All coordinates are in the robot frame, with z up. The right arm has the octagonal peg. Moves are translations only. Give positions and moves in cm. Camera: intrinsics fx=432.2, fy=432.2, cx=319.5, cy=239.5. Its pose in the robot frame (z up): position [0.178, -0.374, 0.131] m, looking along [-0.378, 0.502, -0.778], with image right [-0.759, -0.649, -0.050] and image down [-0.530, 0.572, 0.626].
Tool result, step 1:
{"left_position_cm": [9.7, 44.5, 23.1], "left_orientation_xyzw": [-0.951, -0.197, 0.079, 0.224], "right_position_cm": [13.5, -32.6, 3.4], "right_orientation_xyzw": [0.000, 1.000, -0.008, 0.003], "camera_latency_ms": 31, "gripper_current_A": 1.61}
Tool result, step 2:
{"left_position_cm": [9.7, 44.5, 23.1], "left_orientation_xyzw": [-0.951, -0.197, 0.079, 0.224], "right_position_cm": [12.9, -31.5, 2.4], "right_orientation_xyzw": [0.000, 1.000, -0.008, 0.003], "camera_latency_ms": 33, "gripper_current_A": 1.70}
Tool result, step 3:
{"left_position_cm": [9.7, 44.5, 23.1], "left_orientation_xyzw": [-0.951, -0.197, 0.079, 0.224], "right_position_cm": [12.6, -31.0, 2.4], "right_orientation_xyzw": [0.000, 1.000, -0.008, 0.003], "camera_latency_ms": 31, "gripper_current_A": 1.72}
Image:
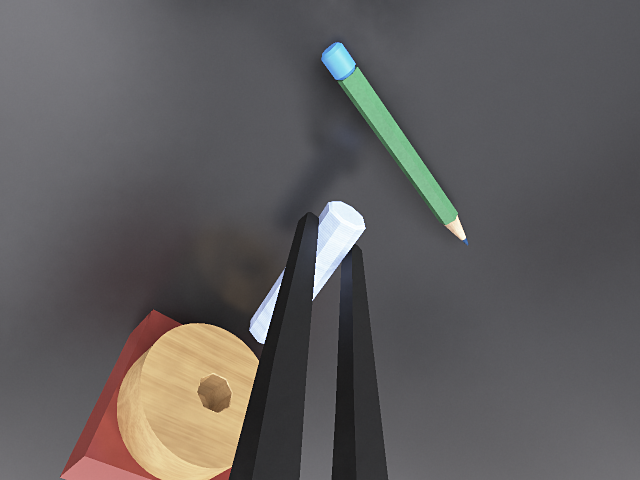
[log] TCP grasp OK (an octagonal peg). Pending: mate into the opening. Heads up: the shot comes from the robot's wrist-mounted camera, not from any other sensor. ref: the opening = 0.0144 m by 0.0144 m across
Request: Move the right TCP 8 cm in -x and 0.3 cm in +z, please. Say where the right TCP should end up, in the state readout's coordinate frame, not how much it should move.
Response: [4.6, -31.0, 2.7]

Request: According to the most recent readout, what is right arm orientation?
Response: [0.000, 1.000, -0.008, 0.003]

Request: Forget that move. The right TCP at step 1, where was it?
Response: [13.5, -32.6, 3.4]

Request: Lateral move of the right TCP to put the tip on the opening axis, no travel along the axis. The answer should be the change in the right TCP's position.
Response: [-0.5, 0.0, 0.4]
